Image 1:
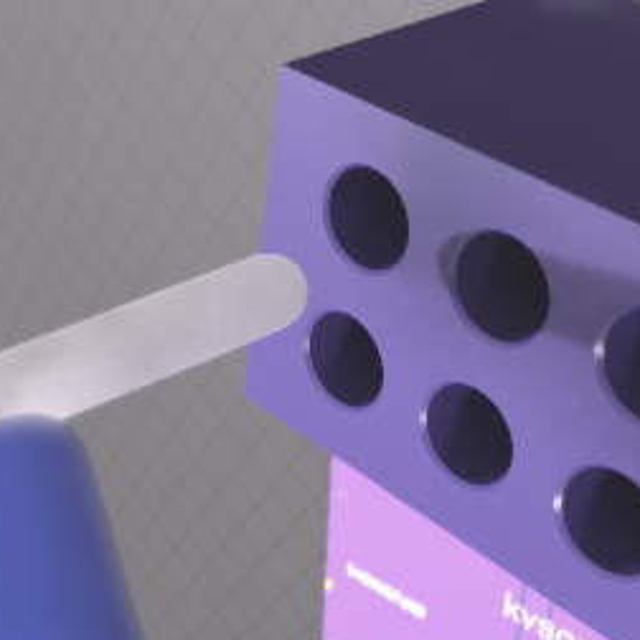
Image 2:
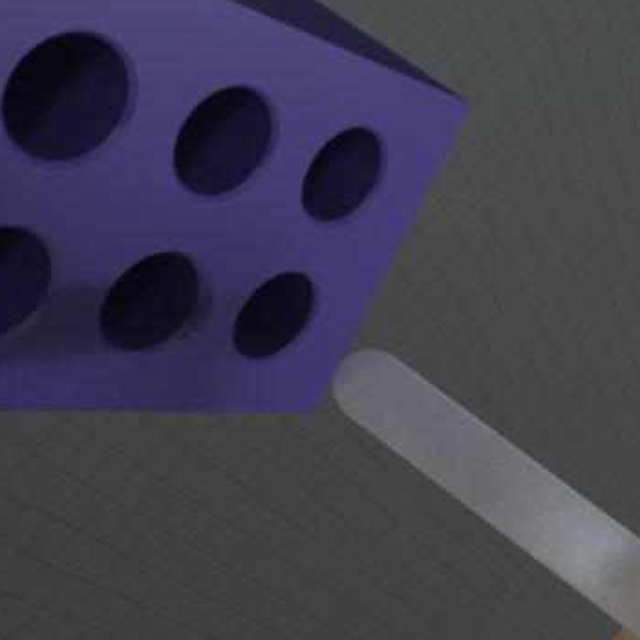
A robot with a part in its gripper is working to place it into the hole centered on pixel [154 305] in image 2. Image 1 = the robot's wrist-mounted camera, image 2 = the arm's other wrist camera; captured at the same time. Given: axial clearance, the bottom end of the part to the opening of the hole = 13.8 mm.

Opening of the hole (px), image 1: (497, 289)
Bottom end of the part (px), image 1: (296, 281)
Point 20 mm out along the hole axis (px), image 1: (360, 348)
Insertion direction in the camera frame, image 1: [0.84, -0.34, 0.43]
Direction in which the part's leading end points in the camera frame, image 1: [0.84, -0.34, 0.43]
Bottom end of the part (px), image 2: (346, 367)
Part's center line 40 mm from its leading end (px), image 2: (611, 567)
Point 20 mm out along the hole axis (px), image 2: (287, 408)
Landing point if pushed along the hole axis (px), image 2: (261, 303)
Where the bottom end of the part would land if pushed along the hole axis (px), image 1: (386, 245)
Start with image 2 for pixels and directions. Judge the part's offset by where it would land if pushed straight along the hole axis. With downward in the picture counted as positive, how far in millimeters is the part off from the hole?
-7.4 mm
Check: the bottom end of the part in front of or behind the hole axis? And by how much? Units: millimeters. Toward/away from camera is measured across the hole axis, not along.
Behind, 13.6 mm
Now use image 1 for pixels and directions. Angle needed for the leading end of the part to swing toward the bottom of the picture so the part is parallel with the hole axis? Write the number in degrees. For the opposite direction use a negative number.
0
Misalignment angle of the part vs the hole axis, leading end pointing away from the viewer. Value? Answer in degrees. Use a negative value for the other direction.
0
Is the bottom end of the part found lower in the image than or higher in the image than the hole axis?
Higher
